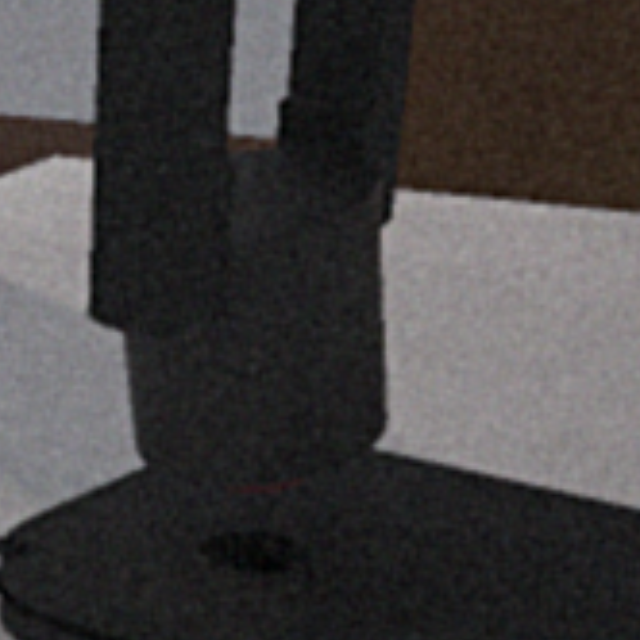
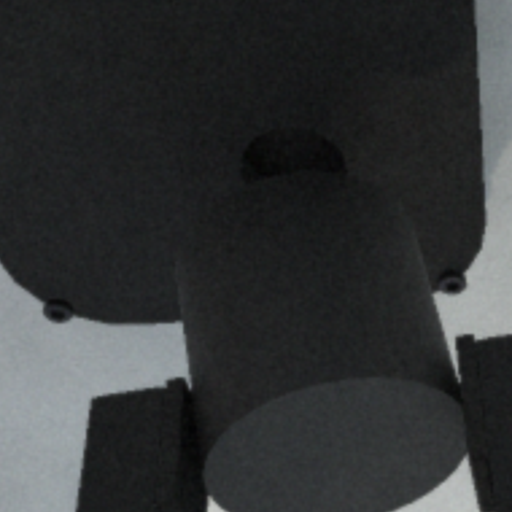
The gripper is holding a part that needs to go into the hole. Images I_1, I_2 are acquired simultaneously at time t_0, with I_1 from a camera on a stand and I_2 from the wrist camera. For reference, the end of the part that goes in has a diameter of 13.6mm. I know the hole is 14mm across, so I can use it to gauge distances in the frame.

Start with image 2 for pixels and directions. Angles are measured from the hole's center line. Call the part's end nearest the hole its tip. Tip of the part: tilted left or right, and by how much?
Left by 11°
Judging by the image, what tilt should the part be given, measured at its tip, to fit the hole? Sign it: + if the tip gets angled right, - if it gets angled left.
11°
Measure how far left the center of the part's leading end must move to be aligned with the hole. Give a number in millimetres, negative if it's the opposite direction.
0.0
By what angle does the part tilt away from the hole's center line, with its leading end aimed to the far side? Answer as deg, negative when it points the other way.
-1
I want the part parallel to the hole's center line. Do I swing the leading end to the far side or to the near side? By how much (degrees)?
1° to the far side
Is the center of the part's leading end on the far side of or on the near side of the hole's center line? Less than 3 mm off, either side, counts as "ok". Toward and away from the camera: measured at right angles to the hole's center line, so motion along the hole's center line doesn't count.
ok
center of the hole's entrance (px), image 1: (256, 551)
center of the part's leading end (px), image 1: (262, 472)
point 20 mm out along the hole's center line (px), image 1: (269, 398)
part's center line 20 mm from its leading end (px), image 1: (250, 321)
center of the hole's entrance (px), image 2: (294, 169)
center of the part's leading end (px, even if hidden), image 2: (290, 225)
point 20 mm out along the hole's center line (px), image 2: (287, 280)
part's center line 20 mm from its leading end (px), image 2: (316, 348)
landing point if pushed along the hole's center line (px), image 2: (293, 169)
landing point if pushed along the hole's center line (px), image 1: (255, 551)
